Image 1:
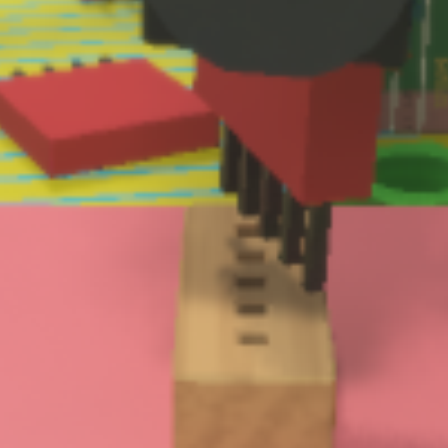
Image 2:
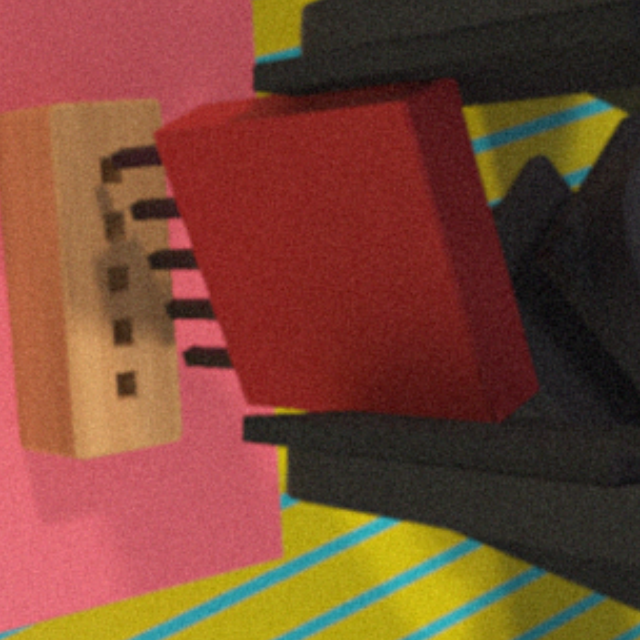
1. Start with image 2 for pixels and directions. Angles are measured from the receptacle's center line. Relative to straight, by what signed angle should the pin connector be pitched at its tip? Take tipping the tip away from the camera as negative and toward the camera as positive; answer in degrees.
-3°
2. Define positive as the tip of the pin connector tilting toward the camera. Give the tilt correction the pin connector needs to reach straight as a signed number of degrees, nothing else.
-3
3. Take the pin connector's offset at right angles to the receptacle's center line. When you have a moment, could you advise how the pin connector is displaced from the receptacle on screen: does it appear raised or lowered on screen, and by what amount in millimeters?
Raised, 2 mm
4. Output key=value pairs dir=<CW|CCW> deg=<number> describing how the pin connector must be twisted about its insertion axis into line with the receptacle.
dir=CW deg=20
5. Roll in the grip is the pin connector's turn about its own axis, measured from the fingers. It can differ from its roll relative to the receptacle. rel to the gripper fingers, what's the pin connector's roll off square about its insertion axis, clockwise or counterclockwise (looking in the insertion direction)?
counterclockwise
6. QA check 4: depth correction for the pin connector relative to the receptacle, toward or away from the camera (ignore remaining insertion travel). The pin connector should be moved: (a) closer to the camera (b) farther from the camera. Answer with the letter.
a
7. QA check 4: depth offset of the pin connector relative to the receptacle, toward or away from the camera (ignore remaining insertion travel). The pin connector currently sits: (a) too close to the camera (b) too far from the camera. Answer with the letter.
b
